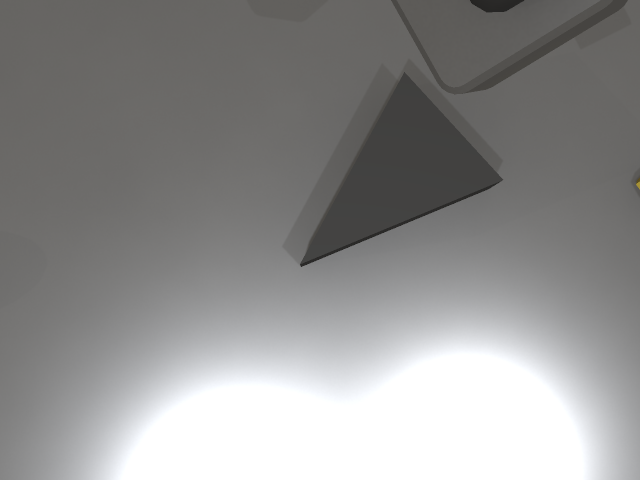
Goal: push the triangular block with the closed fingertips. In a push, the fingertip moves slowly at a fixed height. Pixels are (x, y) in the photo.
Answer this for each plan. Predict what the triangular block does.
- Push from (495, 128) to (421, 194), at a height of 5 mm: It slides, and turns clockwise by about 20° (seen from above).
